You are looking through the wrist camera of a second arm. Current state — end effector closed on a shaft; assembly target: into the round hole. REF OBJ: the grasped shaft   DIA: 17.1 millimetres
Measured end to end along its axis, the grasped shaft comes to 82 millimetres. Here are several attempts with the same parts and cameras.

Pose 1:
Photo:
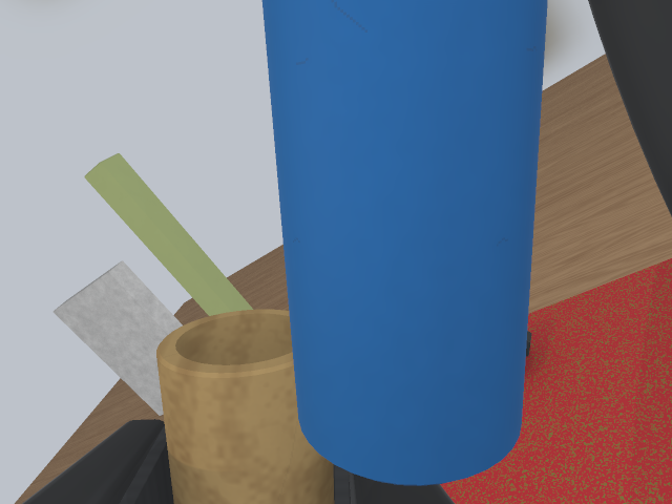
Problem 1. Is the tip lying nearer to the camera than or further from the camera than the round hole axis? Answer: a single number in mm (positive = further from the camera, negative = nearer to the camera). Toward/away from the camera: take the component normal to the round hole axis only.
-26.5
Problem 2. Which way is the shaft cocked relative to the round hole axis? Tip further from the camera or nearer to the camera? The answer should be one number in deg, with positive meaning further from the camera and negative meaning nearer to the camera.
+4
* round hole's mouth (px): (245, 335)
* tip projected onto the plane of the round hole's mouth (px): (406, 447)
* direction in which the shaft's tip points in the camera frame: [0.05, 0.96, 0.27]

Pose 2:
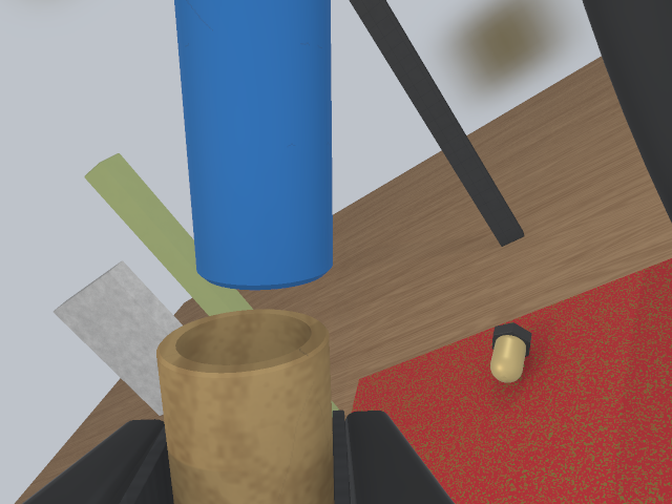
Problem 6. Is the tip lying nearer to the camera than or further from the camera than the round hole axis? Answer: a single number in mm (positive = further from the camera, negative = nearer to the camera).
-1.1
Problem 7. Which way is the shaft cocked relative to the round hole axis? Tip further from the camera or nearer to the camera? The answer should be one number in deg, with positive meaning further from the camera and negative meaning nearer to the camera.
+2
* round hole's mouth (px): (245, 335)
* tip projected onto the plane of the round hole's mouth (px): (270, 336)
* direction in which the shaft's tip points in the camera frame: [0.01, 0.97, 0.25]

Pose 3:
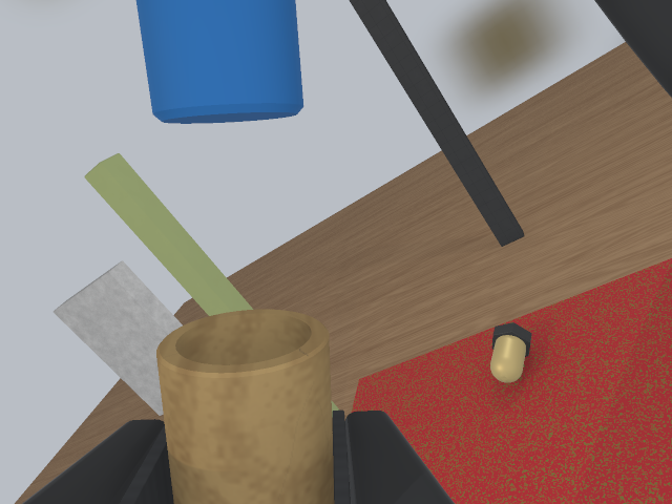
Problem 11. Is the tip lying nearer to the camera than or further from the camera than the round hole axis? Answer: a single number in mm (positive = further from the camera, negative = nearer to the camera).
-2.1
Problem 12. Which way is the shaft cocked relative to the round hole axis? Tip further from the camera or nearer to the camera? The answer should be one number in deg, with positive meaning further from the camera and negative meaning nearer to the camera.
0
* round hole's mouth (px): (245, 335)
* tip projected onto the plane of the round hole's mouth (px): (248, 341)
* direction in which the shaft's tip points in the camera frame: [0.07, 0.97, 0.22]

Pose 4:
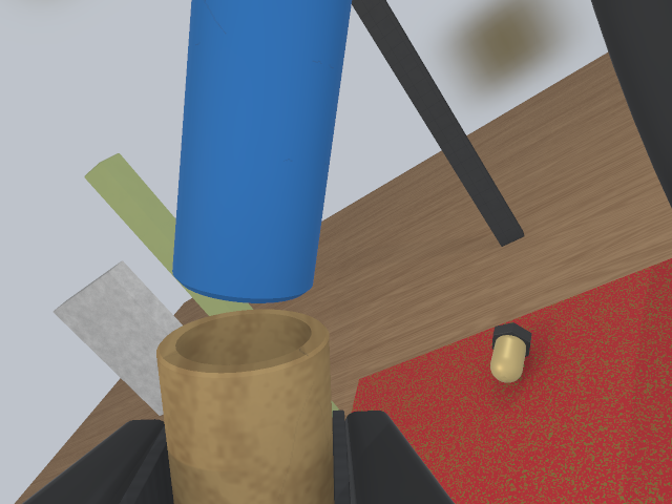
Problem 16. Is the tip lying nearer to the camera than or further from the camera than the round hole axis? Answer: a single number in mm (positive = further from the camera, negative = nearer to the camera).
-2.5
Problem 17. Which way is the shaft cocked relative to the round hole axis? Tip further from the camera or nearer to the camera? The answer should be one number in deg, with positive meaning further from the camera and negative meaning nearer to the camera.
+2
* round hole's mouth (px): (245, 335)
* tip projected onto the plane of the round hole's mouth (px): (248, 342)
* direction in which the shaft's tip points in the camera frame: [-0.14, 0.97, 0.21]

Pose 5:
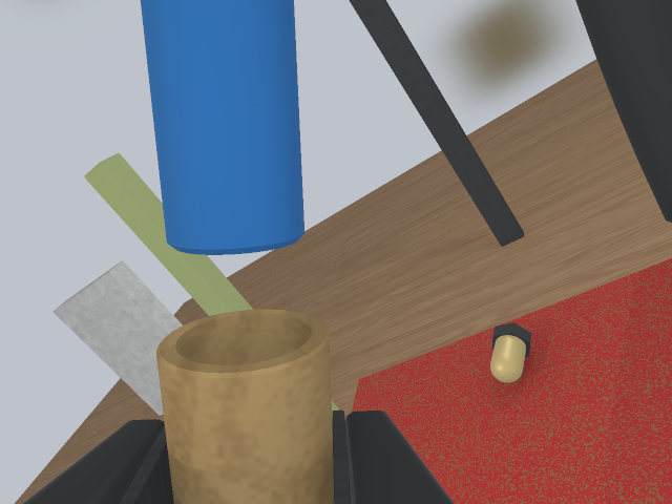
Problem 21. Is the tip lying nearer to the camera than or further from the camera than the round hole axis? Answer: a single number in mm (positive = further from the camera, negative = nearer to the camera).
0.0
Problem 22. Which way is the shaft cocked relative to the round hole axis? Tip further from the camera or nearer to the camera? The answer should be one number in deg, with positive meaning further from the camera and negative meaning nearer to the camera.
0
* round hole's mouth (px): (245, 335)
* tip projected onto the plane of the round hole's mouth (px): (245, 335)
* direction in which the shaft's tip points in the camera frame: [0.03, 0.98, 0.21]

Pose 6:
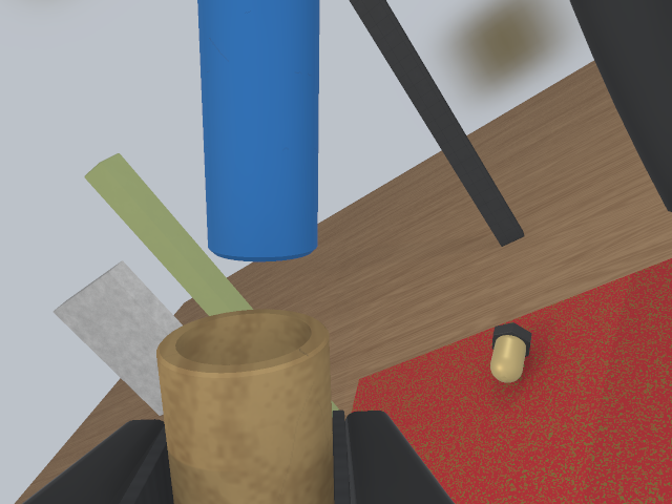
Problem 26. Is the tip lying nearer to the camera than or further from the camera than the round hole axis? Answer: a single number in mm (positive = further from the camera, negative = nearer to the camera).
+13.9
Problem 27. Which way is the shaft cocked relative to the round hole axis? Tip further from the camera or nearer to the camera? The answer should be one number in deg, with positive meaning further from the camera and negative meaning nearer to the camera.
+1
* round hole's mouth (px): (245, 335)
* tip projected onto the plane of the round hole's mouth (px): (267, 302)
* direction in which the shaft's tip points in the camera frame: [-0.02, 0.98, 0.22]

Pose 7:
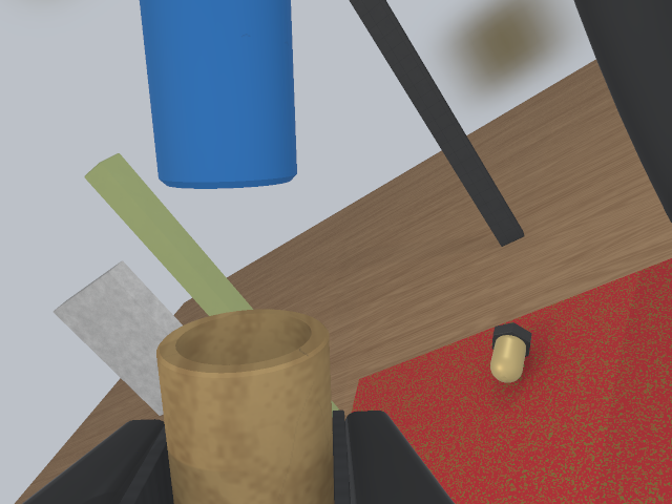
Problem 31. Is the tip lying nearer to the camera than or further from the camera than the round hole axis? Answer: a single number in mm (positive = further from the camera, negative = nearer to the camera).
+1.7
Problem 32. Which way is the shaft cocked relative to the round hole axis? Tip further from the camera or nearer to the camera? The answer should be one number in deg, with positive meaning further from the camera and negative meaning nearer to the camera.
+2
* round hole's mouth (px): (245, 335)
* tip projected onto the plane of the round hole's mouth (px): (241, 331)
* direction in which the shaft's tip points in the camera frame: [0.02, 0.97, 0.24]
